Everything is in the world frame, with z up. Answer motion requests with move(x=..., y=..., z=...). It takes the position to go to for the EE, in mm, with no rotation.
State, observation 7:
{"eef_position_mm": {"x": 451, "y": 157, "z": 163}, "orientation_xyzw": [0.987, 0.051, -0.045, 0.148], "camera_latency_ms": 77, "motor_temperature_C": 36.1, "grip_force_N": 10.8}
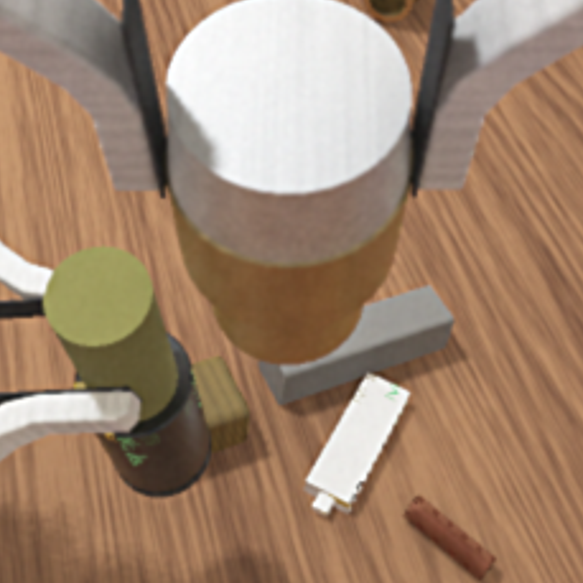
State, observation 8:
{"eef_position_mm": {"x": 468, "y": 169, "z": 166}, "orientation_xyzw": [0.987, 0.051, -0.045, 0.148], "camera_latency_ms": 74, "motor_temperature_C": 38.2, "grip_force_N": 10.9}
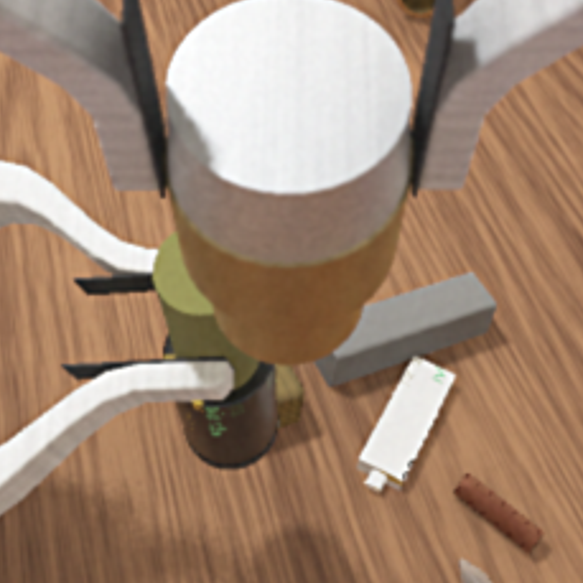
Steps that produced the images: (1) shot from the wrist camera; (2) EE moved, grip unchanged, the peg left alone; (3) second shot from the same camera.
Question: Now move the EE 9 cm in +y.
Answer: move(x=468, y=259, z=166)
